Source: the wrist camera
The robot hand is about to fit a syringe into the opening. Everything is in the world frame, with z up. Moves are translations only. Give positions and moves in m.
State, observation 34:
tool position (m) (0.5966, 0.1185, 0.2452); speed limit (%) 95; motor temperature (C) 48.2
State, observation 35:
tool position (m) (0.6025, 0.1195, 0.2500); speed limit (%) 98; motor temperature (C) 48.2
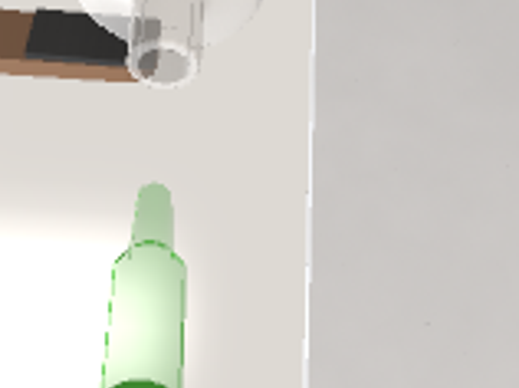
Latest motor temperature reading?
48.2 C
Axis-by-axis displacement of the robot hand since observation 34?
(0.0059, 0.0010, 0.0048)
